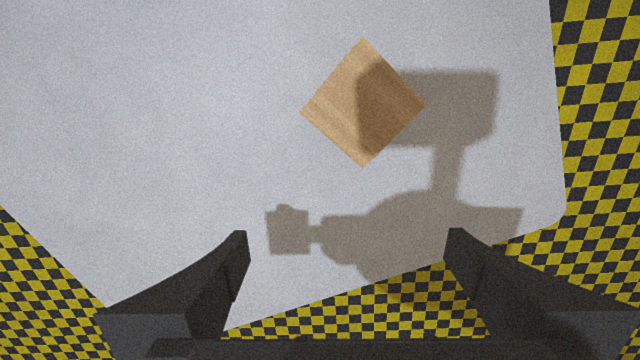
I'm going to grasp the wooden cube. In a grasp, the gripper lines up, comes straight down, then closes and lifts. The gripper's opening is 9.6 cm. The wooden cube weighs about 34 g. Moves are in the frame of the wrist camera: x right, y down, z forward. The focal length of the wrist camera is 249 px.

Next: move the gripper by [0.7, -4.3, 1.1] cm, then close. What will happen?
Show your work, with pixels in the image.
Open fingertips: [267, 161] and [447, 158]
Their height above the table: 2.0 cm
Way in: clear.
The fingers overlap it by 1.8 cm from their tips.
They meet a corner or a slope.
That's too steep for friction to hold.
Answer: It slips out as the fingers close.

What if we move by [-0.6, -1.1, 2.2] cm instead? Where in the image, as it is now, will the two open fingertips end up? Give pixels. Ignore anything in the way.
[249, 216] and [415, 214]

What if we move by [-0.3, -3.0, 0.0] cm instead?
[243, 185] and [439, 182]

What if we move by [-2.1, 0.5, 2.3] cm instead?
[224, 243] and [389, 241]

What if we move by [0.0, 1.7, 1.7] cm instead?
[257, 268] and [430, 266]

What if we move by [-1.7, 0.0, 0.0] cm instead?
[214, 245] and [410, 243]

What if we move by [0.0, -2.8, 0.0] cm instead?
[249, 190] and [445, 187]

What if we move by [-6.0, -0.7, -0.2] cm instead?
[124, 233] and [322, 230]
